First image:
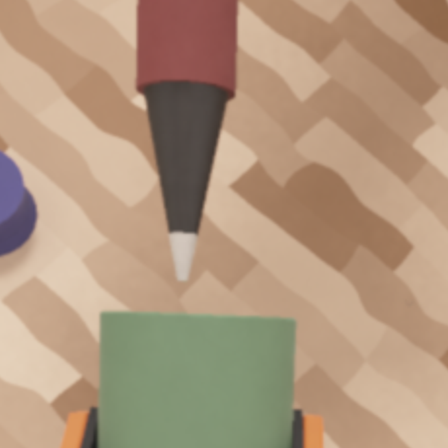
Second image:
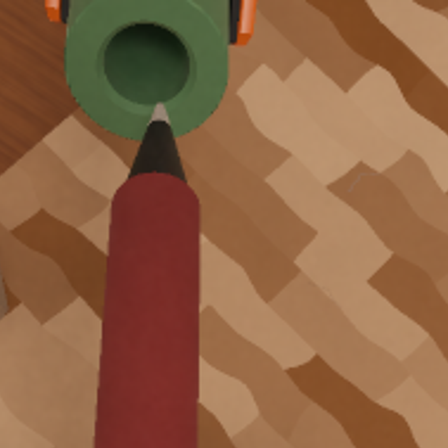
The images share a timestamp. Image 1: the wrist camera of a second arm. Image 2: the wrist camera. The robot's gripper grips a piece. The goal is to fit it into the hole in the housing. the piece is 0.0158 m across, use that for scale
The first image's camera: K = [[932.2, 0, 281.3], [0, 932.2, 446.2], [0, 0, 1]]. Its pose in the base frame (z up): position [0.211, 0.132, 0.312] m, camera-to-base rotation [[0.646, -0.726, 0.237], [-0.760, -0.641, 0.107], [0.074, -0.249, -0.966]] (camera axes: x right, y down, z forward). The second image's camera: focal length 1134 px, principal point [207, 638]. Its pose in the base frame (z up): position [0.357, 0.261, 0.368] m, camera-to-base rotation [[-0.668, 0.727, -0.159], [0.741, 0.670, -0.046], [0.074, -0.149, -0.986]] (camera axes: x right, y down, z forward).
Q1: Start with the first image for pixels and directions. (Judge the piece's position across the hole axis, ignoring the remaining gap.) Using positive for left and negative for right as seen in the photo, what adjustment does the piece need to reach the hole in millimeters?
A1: -2.8 mm

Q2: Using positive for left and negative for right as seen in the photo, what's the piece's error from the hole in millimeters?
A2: +2.8 mm

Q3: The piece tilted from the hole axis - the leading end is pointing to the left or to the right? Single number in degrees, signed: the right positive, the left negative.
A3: 0

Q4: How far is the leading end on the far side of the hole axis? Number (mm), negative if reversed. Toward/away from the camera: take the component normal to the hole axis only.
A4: 3.8
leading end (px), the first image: [182, 280]
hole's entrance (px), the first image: [199, 314]
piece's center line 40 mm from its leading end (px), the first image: [187, 22]
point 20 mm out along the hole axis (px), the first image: [202, 185]
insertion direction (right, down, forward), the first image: [-0.04, 0.99, 0.13]
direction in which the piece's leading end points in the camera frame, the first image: [-0.03, 0.99, 0.12]
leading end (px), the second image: [160, 106]
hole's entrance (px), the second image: [146, 69]
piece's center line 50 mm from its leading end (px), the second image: [152, 294]
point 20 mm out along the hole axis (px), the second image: [142, 137]
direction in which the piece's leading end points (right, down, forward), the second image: [0.01, -0.86, 0.51]
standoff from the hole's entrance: 5.3 mm
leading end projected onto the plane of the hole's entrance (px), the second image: [161, 89]
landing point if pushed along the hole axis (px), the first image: [181, 313]
